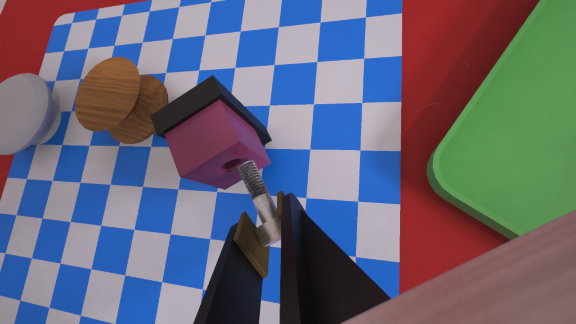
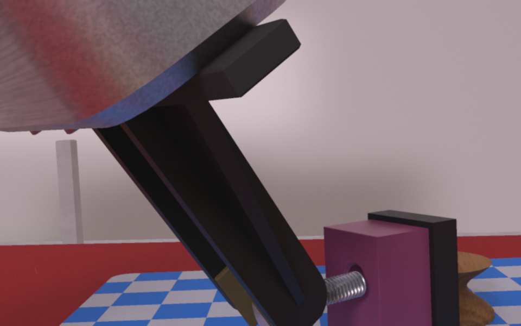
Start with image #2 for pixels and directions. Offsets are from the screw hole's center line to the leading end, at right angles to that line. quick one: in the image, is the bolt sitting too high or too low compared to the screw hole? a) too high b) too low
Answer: b

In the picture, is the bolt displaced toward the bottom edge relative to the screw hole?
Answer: Yes

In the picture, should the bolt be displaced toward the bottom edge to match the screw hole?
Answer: No

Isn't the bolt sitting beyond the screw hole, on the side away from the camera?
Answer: No

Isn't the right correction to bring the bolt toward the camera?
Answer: No
